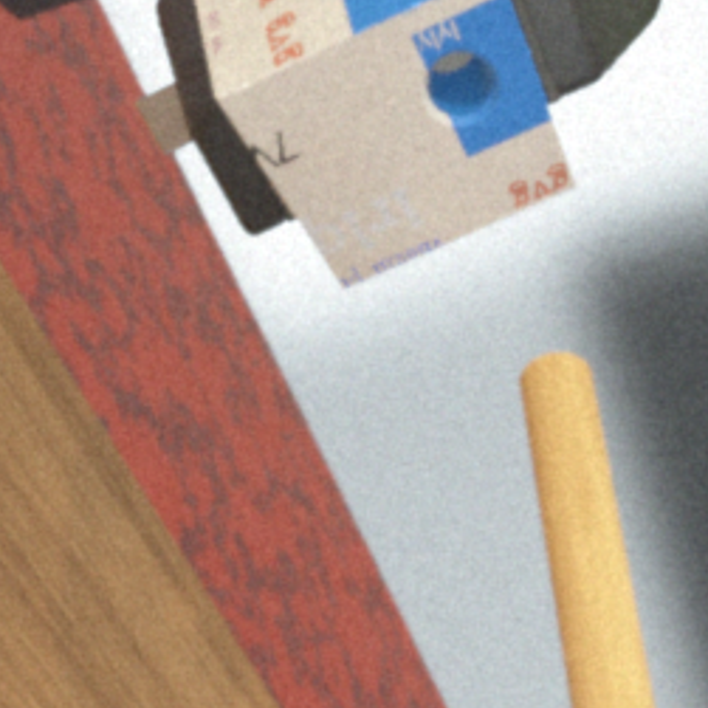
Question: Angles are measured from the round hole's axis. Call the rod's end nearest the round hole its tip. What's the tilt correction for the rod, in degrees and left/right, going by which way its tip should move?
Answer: 6° left
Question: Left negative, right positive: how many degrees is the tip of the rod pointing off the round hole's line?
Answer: 6°
